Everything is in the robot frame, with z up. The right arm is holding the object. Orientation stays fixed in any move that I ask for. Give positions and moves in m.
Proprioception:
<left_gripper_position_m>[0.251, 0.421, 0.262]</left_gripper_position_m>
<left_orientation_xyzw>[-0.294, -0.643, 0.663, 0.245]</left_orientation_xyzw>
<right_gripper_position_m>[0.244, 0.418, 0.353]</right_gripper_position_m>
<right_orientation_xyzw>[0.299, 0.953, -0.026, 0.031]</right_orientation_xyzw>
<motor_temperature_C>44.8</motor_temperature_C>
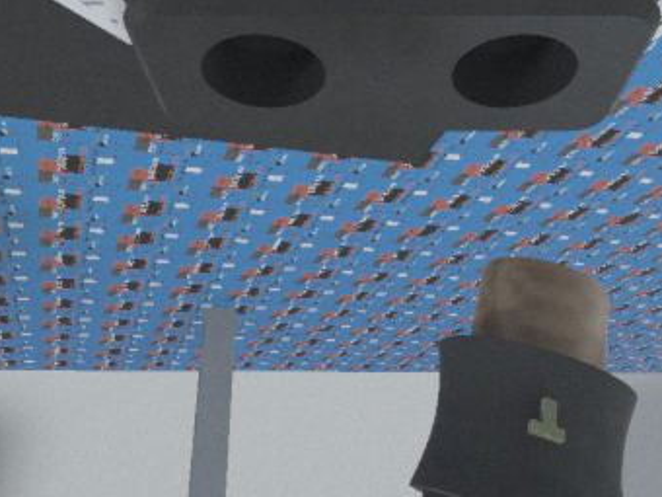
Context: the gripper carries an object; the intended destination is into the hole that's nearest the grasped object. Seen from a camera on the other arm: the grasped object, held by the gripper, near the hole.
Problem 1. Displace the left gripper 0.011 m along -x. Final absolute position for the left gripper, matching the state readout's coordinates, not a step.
[0.240, 0.421, 0.262]
